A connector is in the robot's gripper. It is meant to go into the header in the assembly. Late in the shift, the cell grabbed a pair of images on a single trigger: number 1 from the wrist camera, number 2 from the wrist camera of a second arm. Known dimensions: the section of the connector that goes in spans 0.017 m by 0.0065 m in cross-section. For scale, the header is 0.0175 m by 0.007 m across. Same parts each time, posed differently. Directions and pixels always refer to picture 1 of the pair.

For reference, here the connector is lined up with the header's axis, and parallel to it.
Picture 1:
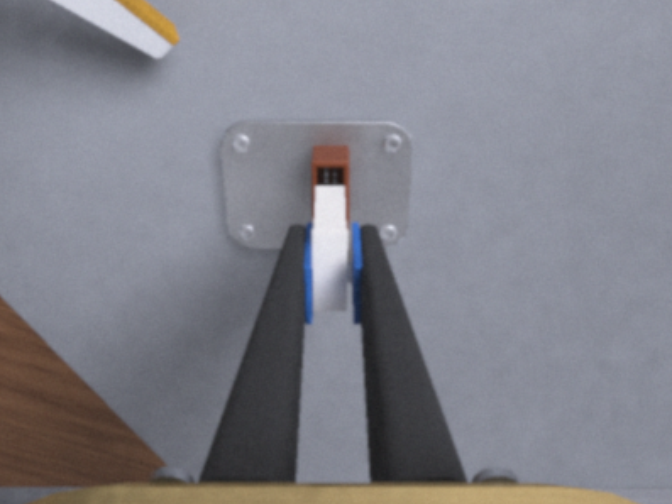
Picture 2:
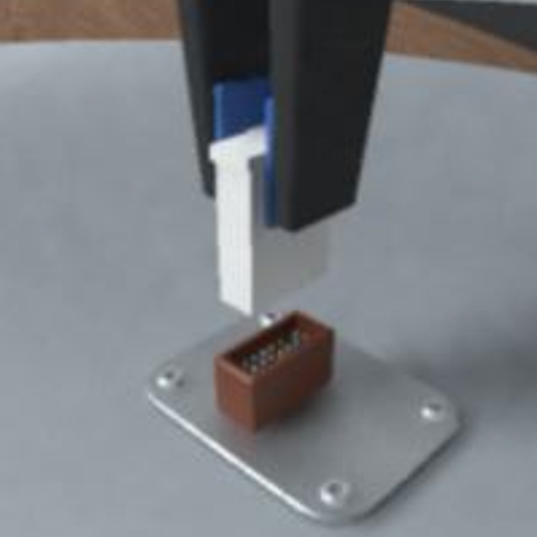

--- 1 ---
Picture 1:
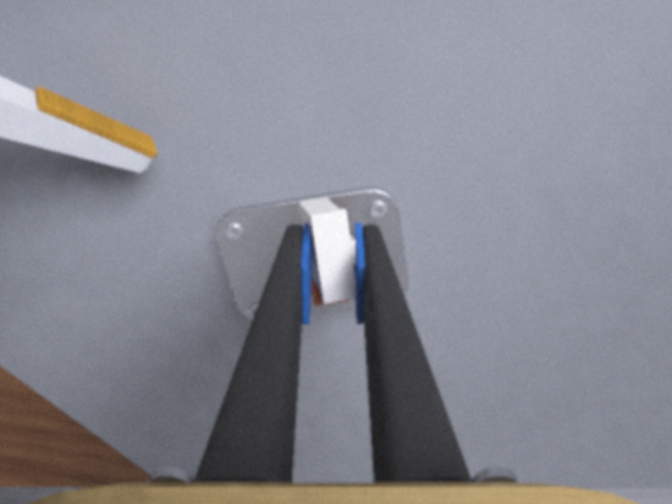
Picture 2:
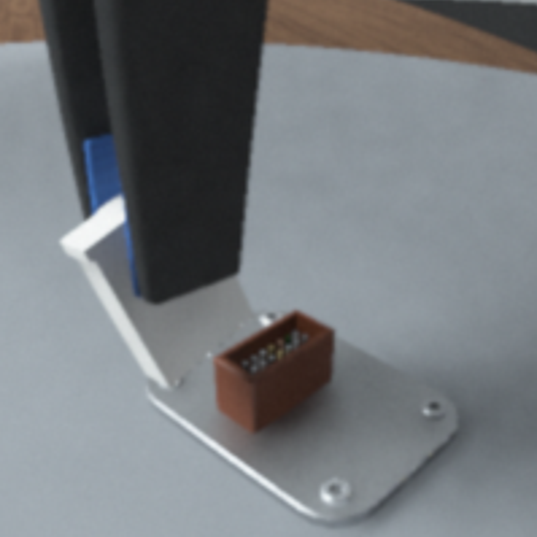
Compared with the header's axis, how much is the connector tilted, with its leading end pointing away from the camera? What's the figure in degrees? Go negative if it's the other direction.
18
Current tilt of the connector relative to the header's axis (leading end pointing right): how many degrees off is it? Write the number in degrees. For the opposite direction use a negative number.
-9
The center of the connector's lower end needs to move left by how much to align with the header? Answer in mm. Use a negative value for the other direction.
-2
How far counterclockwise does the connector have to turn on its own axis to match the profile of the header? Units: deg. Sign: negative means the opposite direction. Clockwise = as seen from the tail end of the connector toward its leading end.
3
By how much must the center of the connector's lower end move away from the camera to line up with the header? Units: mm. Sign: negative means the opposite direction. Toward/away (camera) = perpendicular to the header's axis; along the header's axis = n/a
15
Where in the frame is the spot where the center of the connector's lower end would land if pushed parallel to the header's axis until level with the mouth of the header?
[318, 221]
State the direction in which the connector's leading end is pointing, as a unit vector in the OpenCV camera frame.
[-0.16, -0.21, 0.96]

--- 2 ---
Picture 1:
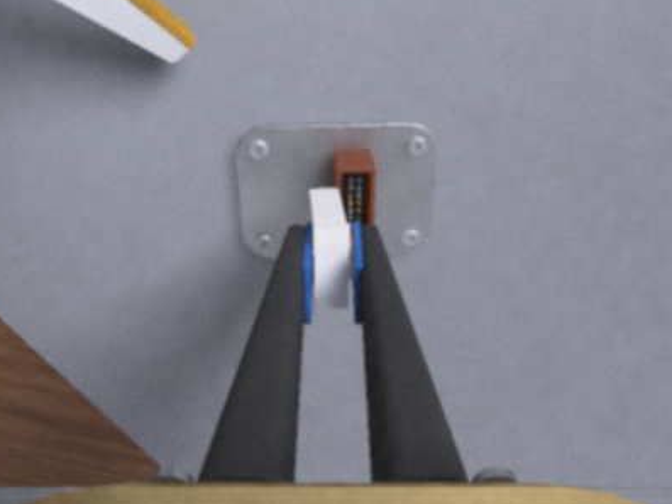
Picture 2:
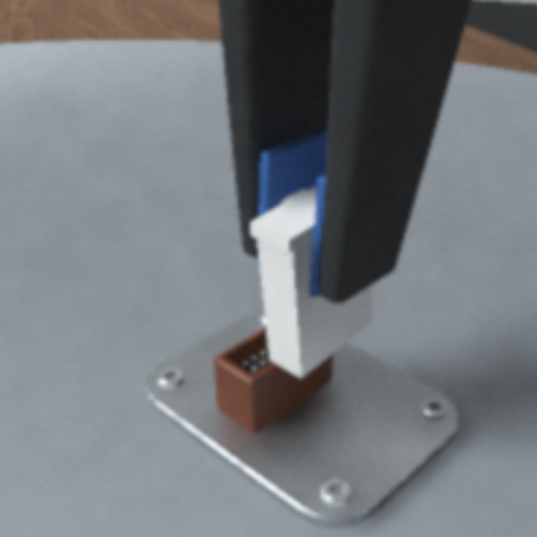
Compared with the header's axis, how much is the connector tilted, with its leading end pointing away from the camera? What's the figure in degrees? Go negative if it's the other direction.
6
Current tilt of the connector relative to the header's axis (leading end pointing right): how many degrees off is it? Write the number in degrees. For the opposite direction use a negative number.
-1
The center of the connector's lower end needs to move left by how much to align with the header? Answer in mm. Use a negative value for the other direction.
-8
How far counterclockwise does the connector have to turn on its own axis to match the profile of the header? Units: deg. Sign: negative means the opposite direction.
0
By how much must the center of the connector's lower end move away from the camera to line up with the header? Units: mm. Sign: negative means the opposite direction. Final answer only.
-2
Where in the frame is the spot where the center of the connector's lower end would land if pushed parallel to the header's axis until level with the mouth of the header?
[323, 217]
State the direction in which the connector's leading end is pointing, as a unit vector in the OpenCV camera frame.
[-0.07, -0.43, 0.90]

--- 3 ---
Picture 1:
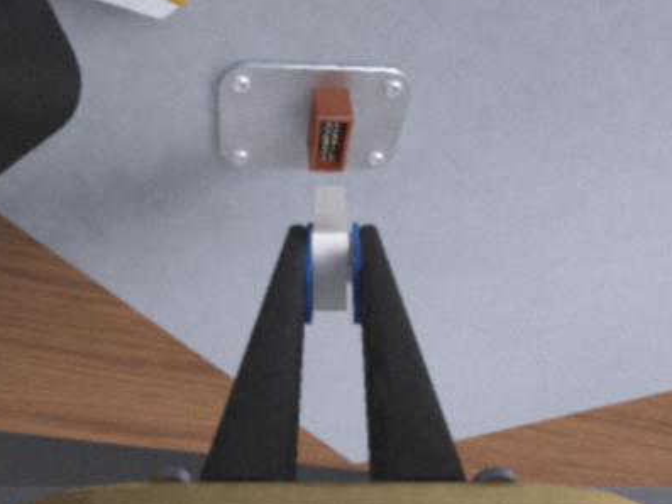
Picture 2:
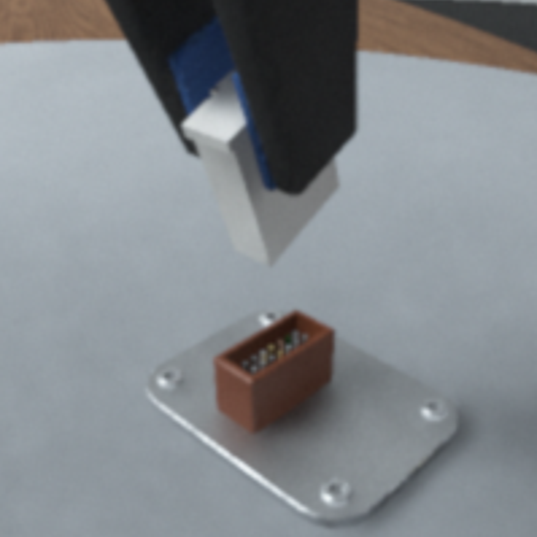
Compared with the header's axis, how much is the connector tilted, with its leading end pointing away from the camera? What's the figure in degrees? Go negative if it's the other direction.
25
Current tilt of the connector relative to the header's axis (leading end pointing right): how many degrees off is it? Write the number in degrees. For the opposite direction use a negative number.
3
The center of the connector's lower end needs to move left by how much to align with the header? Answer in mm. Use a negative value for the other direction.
-2
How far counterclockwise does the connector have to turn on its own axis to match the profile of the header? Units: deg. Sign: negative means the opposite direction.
-6
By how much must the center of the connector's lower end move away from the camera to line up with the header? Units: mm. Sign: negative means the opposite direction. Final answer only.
0
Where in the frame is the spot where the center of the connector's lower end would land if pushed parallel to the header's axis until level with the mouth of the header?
[321, 146]
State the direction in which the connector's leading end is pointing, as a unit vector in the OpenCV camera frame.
[0.00, -0.50, 0.87]

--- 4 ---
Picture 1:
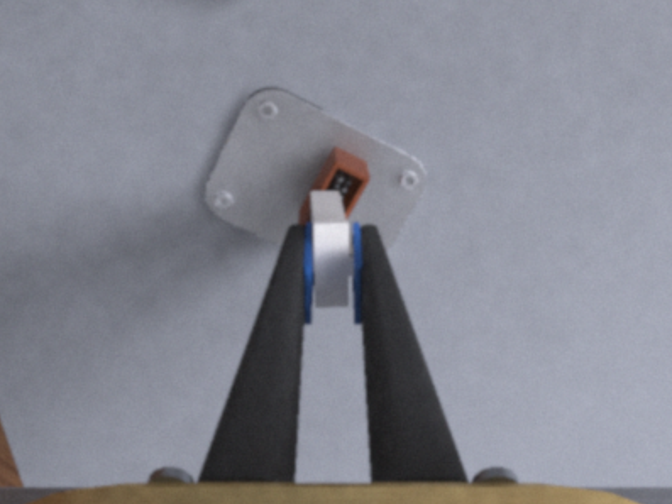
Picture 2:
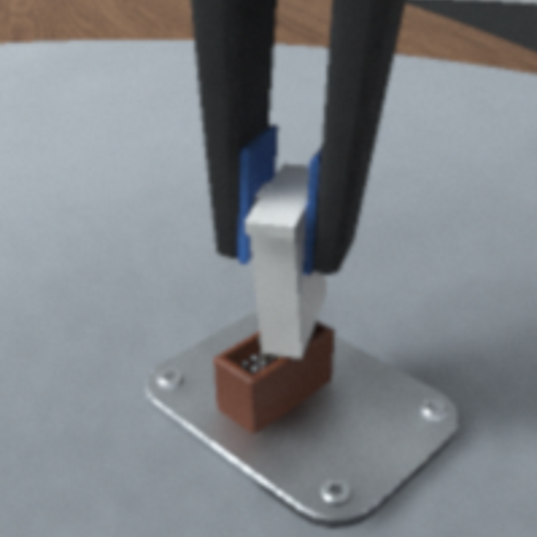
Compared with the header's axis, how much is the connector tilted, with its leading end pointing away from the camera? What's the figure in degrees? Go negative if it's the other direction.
5
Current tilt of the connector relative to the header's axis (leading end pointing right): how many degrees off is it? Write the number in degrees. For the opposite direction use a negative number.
-3
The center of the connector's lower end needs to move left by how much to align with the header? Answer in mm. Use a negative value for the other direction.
-2
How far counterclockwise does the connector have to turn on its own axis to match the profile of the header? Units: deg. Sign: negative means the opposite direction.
-28
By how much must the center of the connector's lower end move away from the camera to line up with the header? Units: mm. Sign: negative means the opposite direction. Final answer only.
-5
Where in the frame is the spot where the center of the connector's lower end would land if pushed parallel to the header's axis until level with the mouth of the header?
[324, 223]
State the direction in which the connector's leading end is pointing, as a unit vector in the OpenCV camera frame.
[-0.06, -0.37, 0.93]
